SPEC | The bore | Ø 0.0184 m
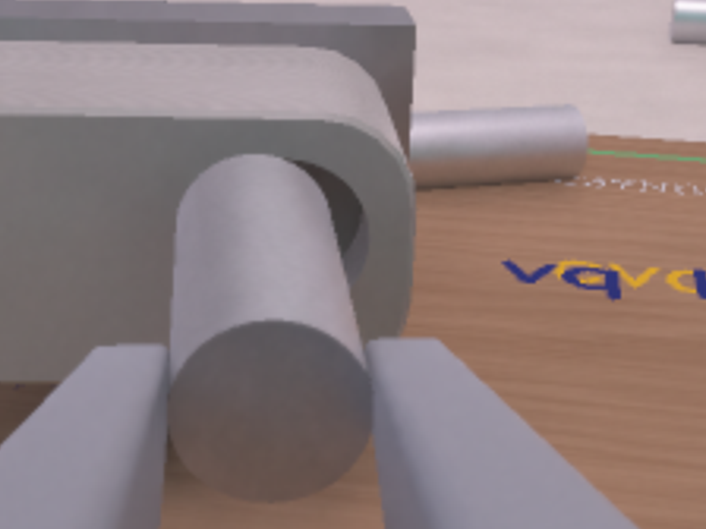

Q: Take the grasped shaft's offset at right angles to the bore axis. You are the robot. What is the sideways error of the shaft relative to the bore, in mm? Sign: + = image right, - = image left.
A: -3 mm

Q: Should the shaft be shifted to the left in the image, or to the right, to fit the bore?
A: It should be shifted to the right.

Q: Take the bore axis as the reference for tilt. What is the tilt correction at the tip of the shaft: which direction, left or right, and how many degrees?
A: Right, 2°

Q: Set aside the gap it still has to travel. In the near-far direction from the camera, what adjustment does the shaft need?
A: Move it farther from the camera.

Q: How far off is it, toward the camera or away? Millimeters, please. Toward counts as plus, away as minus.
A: +4 mm

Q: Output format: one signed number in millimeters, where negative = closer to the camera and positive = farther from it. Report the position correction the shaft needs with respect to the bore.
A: 4

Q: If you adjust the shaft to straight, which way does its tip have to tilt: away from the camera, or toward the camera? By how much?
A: Away from the camera, 2 degrees

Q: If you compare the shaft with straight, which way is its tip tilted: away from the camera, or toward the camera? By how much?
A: Toward the camera, 2 degrees

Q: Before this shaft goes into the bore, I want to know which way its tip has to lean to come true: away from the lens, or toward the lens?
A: Away from the lens
